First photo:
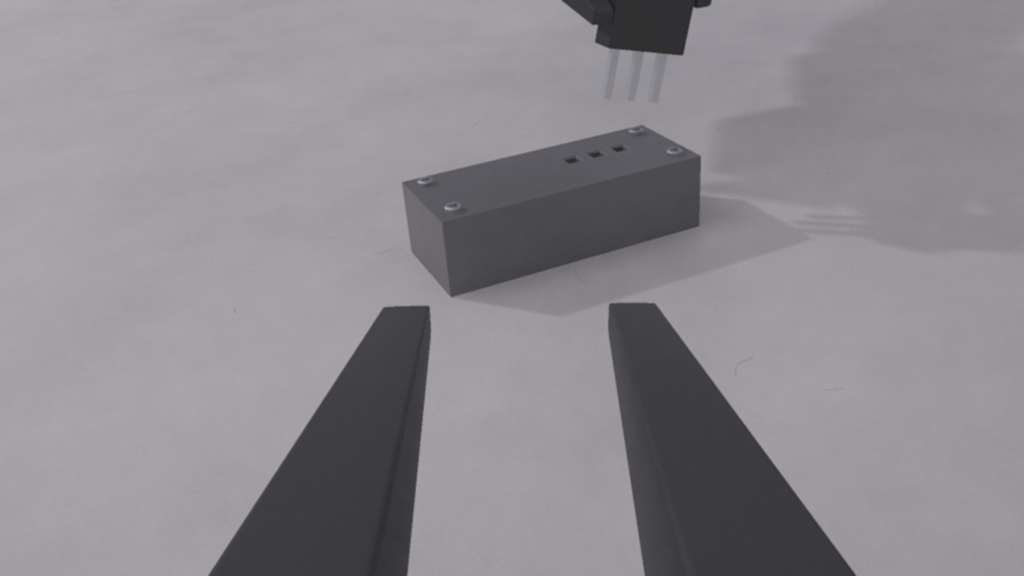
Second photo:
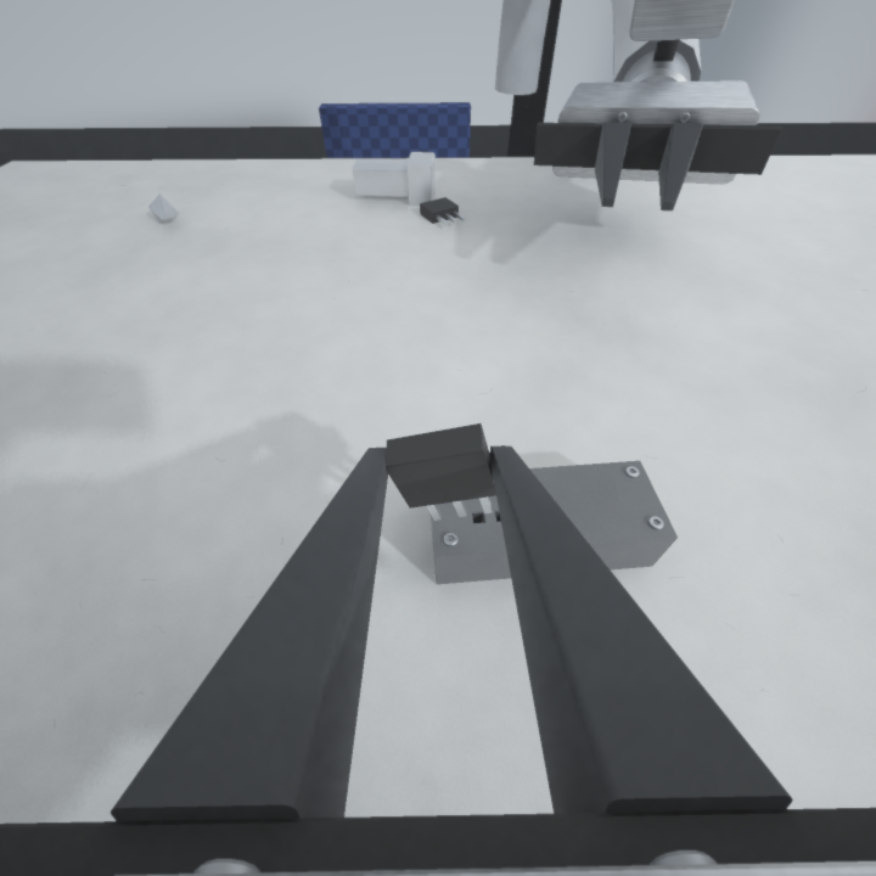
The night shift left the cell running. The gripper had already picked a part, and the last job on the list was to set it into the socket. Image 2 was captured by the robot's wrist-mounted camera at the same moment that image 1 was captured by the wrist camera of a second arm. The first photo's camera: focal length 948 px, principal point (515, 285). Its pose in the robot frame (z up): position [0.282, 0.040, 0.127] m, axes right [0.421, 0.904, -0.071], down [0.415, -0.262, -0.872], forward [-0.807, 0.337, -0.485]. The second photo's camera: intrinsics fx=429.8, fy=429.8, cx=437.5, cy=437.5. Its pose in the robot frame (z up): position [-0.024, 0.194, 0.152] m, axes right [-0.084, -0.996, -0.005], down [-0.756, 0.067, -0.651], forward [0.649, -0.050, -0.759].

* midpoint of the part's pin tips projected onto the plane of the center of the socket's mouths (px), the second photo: (461, 532)
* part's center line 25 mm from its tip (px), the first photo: (645, 14)
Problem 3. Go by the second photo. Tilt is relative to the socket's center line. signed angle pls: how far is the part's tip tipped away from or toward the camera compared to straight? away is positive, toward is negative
+5°
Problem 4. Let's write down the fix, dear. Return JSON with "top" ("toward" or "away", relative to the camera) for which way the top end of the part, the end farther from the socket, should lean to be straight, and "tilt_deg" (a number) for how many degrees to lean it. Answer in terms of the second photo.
{"top": "away", "tilt_deg": 5}
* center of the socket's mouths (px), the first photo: (596, 153)
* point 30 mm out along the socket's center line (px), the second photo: (512, 462)
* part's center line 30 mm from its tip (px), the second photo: (439, 459)
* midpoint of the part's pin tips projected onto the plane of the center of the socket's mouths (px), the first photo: (629, 138)
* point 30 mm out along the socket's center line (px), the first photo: (593, 53)
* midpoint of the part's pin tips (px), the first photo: (629, 100)
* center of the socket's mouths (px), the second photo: (501, 515)
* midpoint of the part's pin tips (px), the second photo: (462, 513)
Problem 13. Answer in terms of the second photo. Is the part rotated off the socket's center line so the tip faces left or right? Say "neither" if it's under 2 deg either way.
right
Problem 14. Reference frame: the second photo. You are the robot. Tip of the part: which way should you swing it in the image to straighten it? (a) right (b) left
b
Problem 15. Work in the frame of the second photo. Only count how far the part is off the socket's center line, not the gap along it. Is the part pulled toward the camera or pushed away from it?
pulled
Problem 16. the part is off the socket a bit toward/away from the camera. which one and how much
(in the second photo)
toward, 8.8 mm
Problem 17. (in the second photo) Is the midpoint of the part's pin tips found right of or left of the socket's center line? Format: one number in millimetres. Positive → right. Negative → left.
-12.5
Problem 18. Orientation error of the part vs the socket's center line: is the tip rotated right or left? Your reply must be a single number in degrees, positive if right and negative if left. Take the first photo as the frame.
-12
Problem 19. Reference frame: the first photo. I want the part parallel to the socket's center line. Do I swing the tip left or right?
right
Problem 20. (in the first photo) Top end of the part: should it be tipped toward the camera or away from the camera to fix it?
toward
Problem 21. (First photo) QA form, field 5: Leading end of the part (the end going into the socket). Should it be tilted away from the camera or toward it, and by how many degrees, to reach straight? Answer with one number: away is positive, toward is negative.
8°
